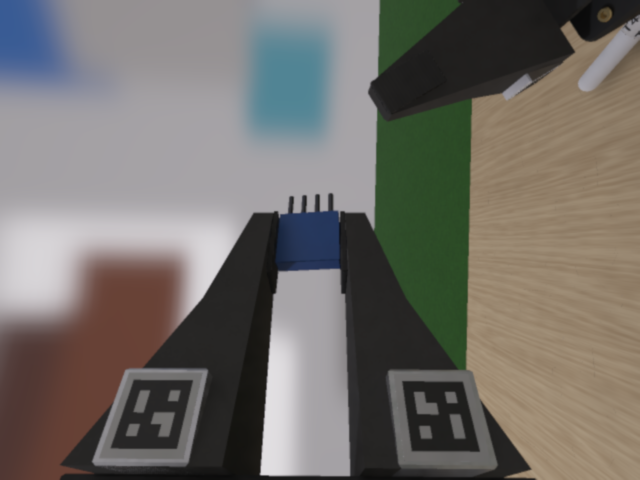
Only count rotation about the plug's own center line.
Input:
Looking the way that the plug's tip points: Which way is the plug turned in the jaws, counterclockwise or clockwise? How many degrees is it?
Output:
6 degrees counterclockwise
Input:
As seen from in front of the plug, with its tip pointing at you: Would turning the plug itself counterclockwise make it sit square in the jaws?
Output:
Yes
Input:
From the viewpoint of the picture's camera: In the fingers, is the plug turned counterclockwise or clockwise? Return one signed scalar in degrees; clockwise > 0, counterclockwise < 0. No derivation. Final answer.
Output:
-6
